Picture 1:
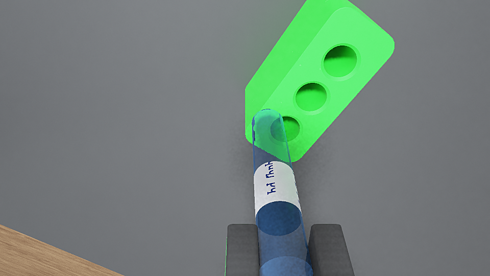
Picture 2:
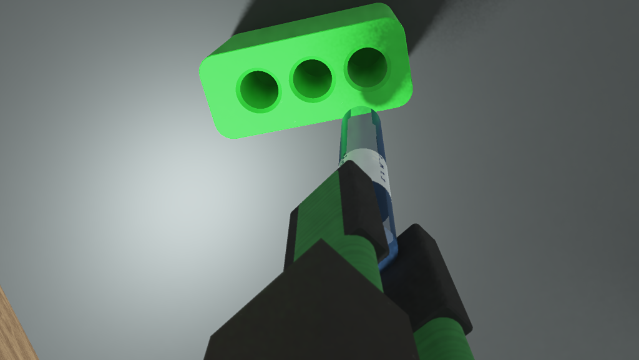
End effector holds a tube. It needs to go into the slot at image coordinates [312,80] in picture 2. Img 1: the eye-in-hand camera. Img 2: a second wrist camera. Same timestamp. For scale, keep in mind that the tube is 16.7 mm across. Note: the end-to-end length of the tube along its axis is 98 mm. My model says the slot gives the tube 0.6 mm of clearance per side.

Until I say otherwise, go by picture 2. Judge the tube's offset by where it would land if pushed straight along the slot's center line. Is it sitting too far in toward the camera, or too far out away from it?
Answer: Too far out away from it
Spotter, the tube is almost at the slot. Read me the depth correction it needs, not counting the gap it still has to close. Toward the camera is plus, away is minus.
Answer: +13.1 mm
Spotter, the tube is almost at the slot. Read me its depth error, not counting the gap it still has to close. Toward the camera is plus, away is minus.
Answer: -13.1 mm
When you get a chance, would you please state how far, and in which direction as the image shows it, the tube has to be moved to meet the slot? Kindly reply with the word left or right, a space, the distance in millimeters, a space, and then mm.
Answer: left 22.7 mm
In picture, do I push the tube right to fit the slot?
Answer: No
